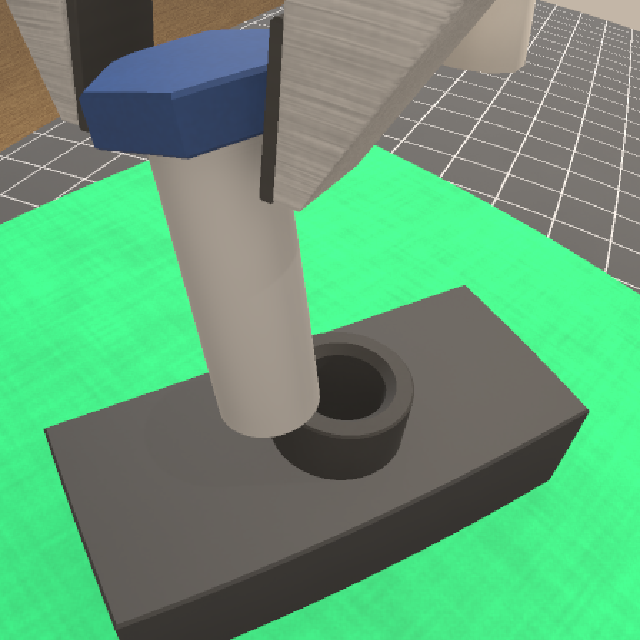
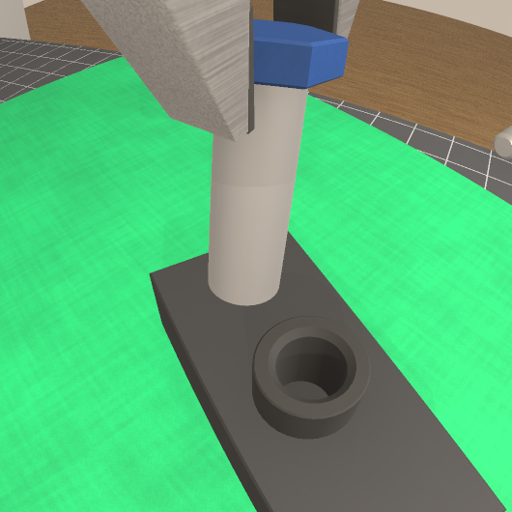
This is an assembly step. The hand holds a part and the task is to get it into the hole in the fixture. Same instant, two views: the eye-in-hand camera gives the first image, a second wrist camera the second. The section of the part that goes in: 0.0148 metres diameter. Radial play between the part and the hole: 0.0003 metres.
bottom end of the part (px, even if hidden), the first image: (270, 408)
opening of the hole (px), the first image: (343, 379)
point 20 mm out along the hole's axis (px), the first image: (357, 290)
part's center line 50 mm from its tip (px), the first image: (198, 74)
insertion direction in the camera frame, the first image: [0.06, 0.68, 0.73]
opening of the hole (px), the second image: (312, 363)
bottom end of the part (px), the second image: (243, 287)
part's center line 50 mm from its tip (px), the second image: (266, 40)
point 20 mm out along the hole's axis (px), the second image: (325, 306)
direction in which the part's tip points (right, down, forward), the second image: [-0.09, 0.81, 0.58]
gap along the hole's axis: 9.2 mm
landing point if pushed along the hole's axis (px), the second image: (243, 313)
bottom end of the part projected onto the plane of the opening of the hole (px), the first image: (268, 446)

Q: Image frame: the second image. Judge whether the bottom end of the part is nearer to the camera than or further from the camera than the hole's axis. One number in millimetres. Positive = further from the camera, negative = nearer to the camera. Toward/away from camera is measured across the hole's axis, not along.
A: 11.3

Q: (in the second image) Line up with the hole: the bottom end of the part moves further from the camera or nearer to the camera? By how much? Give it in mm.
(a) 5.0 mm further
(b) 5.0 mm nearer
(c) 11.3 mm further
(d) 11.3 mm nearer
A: d

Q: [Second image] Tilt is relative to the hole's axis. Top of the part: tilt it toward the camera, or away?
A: Toward

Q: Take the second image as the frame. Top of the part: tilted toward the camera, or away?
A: Away

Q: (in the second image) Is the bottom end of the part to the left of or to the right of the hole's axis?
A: left

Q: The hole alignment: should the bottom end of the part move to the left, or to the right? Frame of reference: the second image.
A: right

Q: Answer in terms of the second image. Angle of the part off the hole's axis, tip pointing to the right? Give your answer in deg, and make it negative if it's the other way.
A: -3

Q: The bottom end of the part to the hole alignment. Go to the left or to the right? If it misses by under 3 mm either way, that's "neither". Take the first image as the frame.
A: right

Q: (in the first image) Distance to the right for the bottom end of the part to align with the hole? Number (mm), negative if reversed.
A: 11.1
